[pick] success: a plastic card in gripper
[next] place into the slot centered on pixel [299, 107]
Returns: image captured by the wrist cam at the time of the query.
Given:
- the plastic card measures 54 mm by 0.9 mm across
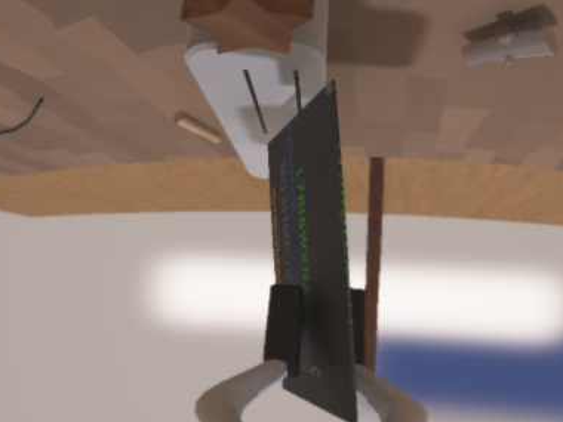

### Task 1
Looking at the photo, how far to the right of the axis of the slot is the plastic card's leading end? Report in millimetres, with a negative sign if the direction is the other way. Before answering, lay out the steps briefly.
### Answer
Leading end at (295, 116), slot at (299, 107)
Gap along the axis ≈ 7.6 mm
Pushed straight in, it lands at (296, 94)
Its miss has a component of 3.3 px to the left
Scale that way ≈ 3.17 px/mm
Offset = 3.3 / 3.17 = 1.0 mm
Answer: -1.0

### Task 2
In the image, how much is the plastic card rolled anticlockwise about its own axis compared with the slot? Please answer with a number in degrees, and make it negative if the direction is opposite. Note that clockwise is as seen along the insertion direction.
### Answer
-23

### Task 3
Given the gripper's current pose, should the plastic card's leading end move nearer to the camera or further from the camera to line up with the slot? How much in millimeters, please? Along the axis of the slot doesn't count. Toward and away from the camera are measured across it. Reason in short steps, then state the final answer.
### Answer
Leading end at (295, 116), slot at (299, 107)
Gap along the axis ≈ 7.6 mm
Pushed straight in, it lands at (296, 94)
Its miss has a component of 13.5 px nearer to the camera
Scale that way ≈ 1.22 px/mm
Offset = 13.5 / 1.22 = 11.1 mm
Answer: 11.1 mm further

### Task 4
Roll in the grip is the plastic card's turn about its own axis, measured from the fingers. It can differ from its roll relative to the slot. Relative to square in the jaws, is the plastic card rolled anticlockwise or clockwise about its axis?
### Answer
Clockwise

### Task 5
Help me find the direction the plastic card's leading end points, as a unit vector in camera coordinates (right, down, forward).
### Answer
[-0.06, -1.00, -0.03]

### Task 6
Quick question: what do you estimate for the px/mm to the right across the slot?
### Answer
3.1

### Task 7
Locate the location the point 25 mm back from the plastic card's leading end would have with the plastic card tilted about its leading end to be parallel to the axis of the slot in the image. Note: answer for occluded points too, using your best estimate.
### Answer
(290, 196)
